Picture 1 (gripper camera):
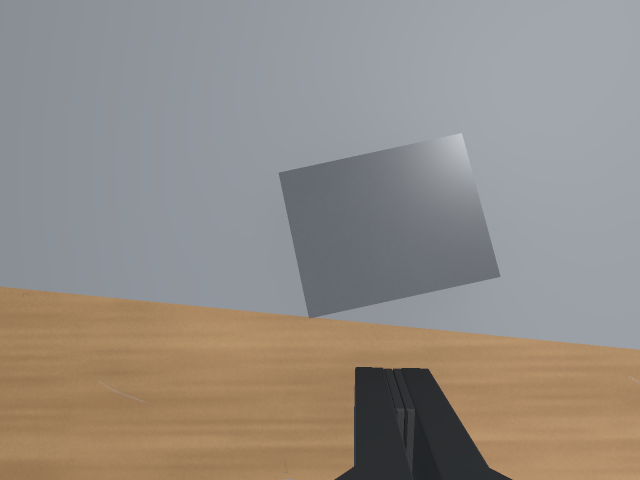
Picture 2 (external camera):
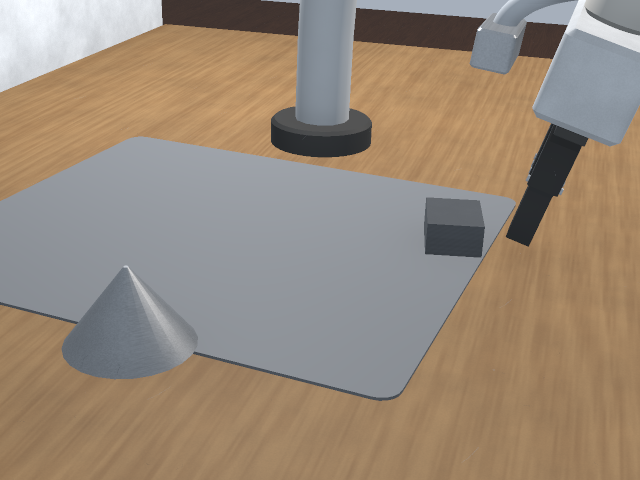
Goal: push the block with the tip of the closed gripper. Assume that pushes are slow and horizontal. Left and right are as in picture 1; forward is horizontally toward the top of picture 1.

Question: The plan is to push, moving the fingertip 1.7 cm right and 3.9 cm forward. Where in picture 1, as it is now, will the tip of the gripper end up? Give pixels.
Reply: (451, 247)

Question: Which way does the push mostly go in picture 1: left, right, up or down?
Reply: up

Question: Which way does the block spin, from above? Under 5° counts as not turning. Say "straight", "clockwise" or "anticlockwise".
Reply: anticlockwise
